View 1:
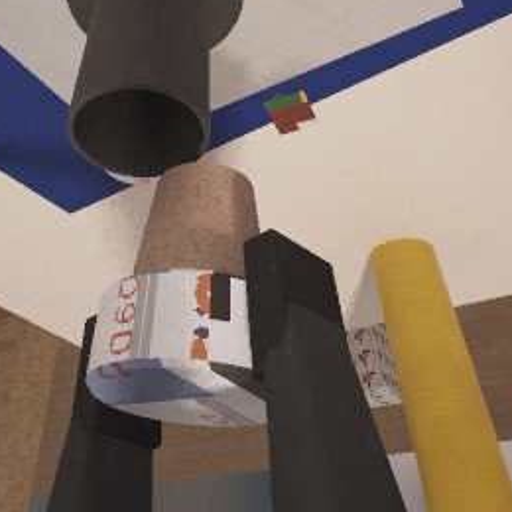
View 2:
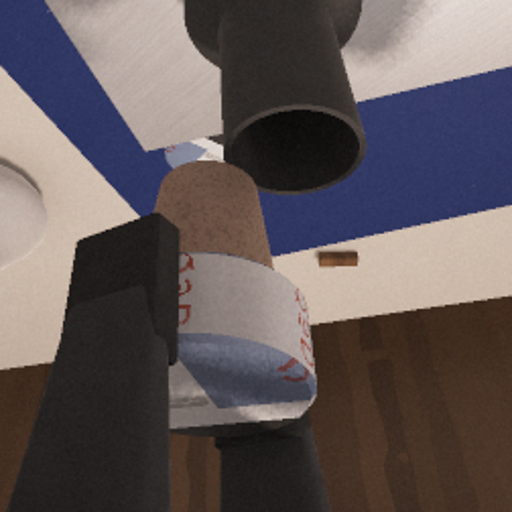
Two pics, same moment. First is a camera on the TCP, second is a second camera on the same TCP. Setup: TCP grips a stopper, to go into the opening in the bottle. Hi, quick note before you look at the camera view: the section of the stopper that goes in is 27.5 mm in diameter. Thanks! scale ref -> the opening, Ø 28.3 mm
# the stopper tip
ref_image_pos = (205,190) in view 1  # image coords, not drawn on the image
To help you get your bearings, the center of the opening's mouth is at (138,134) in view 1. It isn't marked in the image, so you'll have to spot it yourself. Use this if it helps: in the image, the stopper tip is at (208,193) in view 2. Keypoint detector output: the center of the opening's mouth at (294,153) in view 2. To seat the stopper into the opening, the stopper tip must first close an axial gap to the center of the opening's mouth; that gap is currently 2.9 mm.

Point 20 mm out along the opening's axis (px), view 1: (128,216)
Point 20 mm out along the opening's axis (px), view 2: (307,235)
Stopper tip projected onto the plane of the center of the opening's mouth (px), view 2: (208,182)
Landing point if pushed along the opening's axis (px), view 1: (205,179)
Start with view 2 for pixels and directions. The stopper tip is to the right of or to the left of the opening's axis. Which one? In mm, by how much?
19.9 mm left
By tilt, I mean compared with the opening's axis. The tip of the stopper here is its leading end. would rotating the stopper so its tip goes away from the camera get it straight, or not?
no
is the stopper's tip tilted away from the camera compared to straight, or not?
yes
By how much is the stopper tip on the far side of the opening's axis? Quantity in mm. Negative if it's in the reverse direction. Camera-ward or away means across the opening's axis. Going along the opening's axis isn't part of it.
8.8
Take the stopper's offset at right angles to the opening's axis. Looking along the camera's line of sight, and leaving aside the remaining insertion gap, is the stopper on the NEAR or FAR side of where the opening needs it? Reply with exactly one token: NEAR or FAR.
FAR
